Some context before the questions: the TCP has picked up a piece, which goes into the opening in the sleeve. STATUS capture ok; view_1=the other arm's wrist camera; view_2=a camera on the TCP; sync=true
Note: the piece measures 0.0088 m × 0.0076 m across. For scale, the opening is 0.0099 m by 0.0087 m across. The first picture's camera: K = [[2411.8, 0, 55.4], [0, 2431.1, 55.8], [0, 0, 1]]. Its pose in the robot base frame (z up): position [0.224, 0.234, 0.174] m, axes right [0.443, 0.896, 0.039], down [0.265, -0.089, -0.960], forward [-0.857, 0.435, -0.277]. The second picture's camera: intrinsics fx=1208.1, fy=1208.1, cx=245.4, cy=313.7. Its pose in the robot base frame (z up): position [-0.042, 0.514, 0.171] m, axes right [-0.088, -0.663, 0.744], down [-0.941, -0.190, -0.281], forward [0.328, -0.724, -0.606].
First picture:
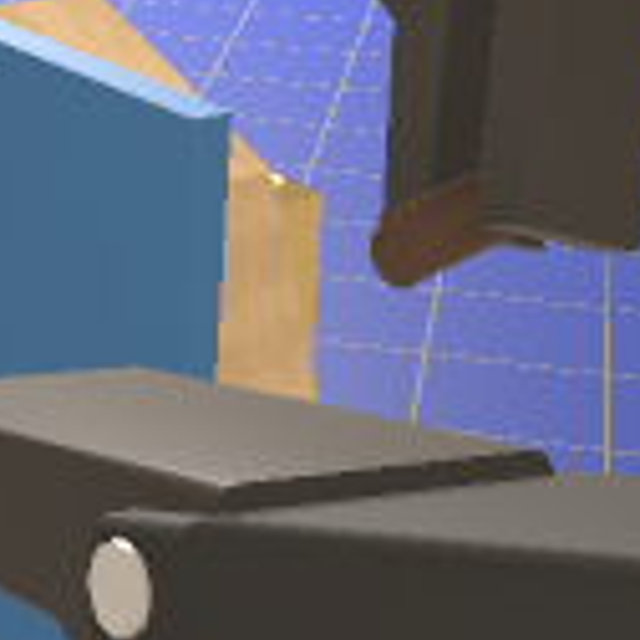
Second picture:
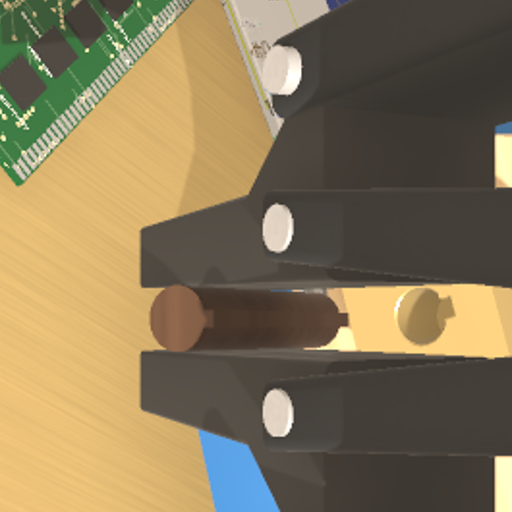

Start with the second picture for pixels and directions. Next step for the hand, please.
Tilt the piece's rear end 8° further from the camera, pivoting on its leading end. Turn it 16° anticlockwise, as seen from its rear end. Shift the piece 0.06 cm toward the top of the picture and 0.26 cm nearer to the camera. Then guide it straight in.

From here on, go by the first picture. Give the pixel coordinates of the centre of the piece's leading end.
(393, 257)

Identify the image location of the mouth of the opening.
(242, 275)

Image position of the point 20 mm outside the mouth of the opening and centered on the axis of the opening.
(373, 240)

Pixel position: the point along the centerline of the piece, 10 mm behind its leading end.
(452, 229)

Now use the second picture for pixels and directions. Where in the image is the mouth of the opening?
(420, 315)

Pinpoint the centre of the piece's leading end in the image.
(315, 320)

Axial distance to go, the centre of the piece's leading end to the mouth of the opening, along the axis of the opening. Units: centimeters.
2.33 cm

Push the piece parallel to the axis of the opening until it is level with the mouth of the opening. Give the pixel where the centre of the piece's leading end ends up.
(405, 319)

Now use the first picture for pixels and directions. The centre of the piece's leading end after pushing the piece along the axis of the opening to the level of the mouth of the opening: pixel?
(241, 298)

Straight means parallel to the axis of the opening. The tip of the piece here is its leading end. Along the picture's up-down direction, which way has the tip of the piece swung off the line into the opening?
Downward

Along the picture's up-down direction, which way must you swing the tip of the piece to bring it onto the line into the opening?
Upward

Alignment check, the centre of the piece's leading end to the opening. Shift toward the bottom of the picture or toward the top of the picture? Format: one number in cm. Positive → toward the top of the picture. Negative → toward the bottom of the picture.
0.24

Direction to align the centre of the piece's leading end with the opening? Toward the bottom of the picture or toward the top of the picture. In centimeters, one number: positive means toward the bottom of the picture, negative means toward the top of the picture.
-0.24
